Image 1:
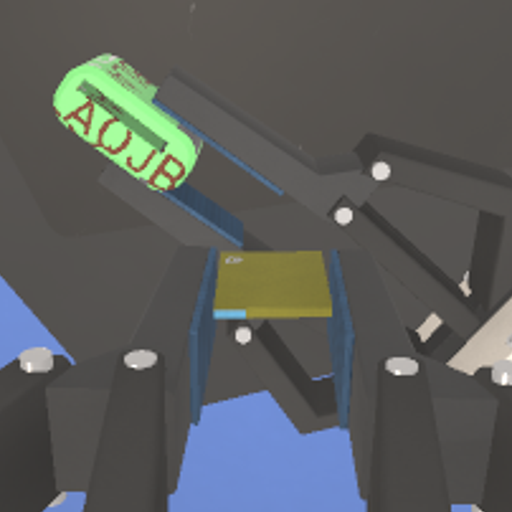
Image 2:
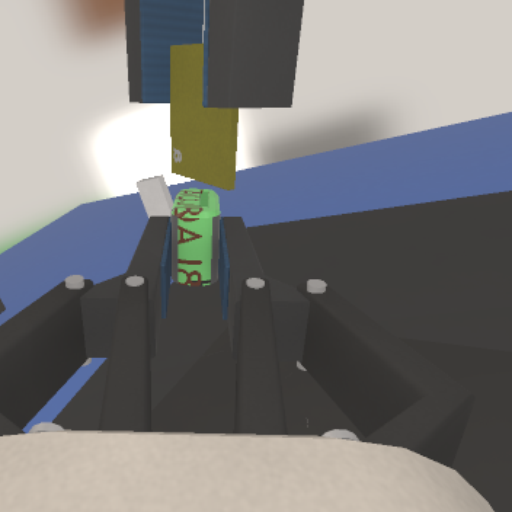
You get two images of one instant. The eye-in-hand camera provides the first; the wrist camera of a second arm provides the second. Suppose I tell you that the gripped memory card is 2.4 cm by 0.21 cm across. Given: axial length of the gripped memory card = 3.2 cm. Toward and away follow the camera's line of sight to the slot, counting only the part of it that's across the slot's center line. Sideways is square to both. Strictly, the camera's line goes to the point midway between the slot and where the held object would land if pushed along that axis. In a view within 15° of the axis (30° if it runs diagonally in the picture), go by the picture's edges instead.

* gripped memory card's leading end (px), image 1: [271, 255]
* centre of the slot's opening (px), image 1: [123, 117]
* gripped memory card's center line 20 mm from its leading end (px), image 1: [272, 289]
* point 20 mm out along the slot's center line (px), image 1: [106, 133]
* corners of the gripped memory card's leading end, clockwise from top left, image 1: [220, 252], [321, 250], [321, 259], [221, 260]
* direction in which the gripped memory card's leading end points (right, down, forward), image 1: [0.01, -0.41, 0.91]
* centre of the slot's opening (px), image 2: [204, 197]
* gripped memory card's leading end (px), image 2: [200, 180]
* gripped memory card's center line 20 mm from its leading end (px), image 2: [202, 98]
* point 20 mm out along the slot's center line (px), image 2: [205, 142]
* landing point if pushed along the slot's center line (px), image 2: [199, 240]
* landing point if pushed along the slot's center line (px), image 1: [271, 233]

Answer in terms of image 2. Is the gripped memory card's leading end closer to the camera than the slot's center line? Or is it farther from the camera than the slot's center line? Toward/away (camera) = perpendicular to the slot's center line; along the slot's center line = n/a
closer

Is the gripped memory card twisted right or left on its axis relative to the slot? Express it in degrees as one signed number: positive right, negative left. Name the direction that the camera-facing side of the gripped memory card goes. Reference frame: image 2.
39

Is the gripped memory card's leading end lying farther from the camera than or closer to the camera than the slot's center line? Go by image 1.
farther

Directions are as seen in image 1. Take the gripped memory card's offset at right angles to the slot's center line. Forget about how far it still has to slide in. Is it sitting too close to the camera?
No
